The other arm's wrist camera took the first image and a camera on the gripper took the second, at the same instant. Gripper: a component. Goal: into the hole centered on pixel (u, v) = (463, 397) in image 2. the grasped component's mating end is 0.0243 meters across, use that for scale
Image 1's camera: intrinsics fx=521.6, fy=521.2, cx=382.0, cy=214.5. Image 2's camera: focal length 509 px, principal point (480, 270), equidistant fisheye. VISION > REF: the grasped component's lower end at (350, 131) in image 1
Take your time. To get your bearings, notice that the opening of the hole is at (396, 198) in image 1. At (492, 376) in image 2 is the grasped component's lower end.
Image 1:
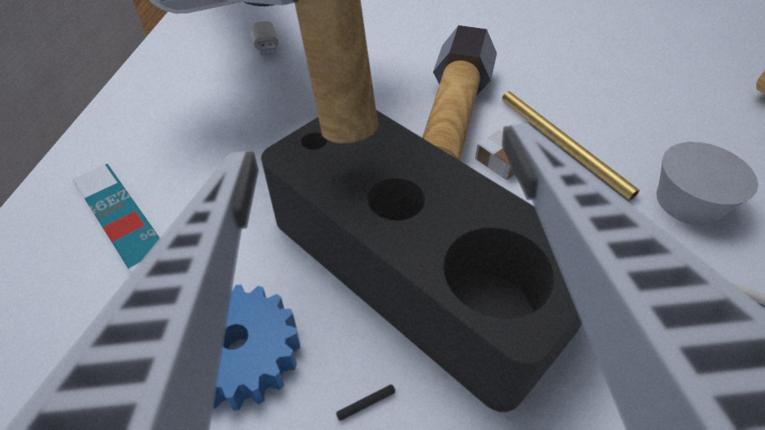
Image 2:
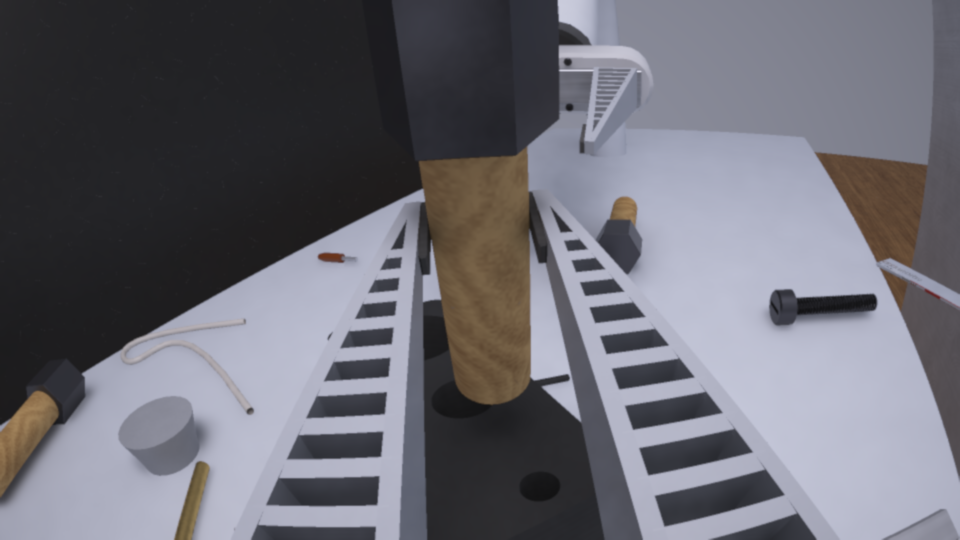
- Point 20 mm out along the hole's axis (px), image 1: (397, 166)
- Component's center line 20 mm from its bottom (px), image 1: (342, 87)
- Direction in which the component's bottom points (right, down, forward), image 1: [0.12, 0.82, 0.57]
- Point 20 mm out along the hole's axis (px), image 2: (456, 354)
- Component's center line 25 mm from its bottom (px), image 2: (488, 321)
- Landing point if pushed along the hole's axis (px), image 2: (499, 432)
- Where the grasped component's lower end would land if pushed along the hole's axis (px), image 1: (352, 172)
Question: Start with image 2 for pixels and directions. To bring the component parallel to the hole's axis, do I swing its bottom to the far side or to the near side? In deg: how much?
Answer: 16 deg to the near side
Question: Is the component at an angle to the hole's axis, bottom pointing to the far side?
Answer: Yes
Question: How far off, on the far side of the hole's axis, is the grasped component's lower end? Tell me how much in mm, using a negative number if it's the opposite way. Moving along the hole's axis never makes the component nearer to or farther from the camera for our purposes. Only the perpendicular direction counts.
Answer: -23
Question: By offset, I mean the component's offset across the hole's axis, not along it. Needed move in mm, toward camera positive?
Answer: -23 mm
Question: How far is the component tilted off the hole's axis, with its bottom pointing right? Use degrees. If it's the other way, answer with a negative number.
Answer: 0
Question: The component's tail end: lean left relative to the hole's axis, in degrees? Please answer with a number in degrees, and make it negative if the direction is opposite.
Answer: 0
